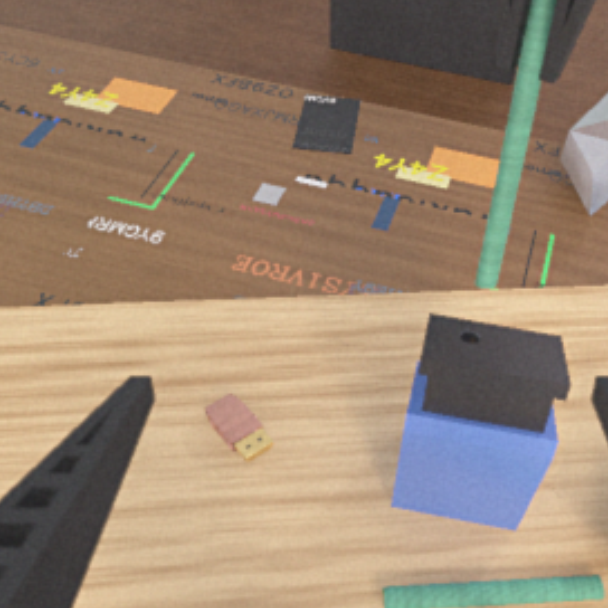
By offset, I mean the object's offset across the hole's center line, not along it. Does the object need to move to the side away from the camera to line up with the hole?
Yes
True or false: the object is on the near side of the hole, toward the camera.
True
